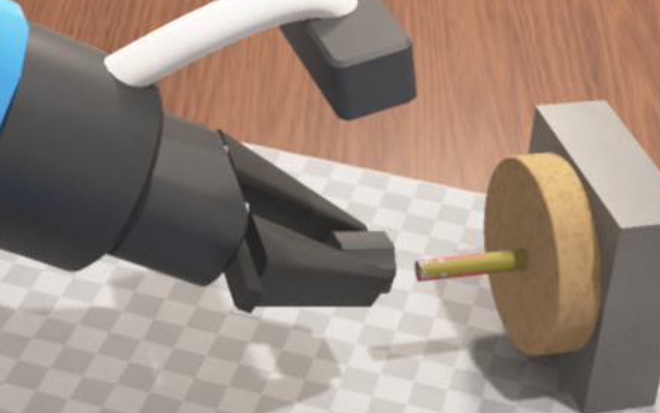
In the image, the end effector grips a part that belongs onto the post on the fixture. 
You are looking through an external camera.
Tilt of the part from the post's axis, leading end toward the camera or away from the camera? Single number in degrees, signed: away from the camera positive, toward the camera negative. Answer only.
8
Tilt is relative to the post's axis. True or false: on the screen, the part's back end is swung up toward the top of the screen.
True
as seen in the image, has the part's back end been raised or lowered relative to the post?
it's been raised.
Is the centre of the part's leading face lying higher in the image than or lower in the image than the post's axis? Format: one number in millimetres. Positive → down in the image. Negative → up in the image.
-4.3
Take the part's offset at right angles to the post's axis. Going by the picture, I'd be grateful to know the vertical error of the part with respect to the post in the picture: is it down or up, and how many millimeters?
Up, 4.3 mm
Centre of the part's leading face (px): [384, 262]
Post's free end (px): [417, 271]
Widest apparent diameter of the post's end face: 22 px
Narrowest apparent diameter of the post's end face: 6 px
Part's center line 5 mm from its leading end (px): [371, 262]
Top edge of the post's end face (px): [416, 260]
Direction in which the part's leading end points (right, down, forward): [0.93, 0.03, 0.37]
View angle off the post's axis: 72°
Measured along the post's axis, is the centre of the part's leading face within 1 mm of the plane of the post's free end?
No
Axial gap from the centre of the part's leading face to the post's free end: 13.3 mm
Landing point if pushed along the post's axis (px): [419, 258]
